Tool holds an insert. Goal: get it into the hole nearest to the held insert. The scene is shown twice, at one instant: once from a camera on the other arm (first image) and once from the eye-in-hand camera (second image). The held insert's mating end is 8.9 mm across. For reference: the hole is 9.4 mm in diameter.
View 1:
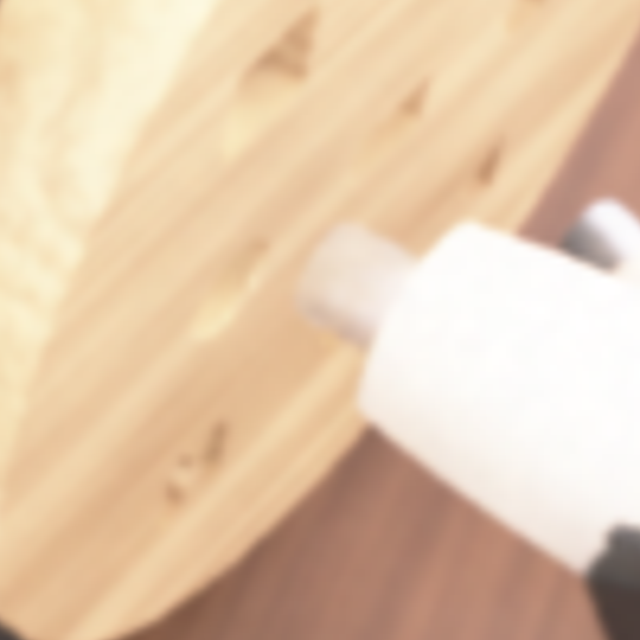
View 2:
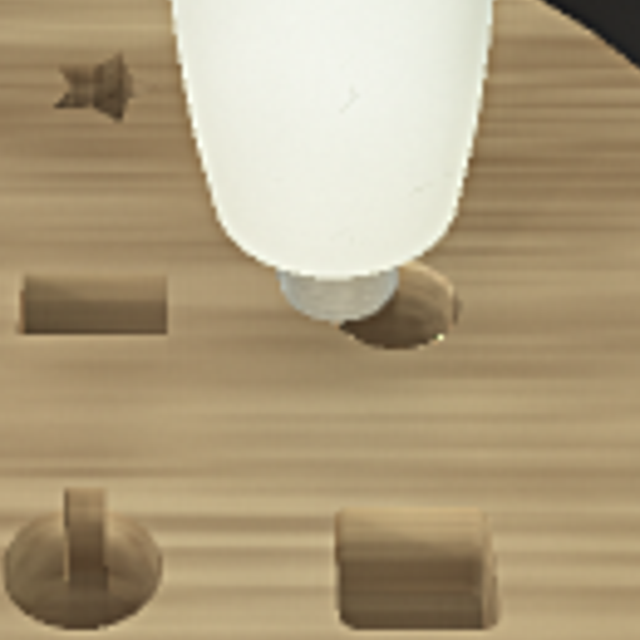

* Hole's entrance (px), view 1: (230, 289)
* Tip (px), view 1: (322, 266)
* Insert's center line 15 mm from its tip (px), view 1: (480, 355)
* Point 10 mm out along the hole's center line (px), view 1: (328, 353)
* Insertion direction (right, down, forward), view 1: [-0.74, -0.51, 0.45]
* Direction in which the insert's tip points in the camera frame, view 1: [-0.77, -0.46, 0.44]
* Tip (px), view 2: (338, 281)
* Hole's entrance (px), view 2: (393, 302)
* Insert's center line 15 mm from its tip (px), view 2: (334, 132)
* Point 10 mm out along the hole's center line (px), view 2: (399, 206)
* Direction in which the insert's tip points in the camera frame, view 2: [0.05, 0.76, 0.65]
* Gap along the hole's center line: 5.5 mm
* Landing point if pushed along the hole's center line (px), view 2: (335, 334)
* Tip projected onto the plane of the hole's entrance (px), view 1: (268, 232)
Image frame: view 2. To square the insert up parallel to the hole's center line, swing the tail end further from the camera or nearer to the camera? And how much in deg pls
Further, 2°
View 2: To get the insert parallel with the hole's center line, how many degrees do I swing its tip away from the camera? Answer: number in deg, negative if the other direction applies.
-2
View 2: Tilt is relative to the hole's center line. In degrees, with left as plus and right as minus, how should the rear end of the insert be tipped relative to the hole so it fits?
-3°
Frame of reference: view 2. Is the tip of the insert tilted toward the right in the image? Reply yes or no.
yes
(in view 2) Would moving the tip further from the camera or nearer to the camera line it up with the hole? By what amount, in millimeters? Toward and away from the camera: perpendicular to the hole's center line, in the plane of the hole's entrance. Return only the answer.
Further, 3.8 mm
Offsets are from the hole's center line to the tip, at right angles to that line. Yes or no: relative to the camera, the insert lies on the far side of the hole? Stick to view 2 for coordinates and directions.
No
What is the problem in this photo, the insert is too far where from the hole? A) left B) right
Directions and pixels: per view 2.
A
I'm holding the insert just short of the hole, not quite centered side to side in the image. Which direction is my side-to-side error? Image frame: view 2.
Leftward.
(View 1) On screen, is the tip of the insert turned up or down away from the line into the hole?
down
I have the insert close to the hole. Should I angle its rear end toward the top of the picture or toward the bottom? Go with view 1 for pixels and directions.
Bottom
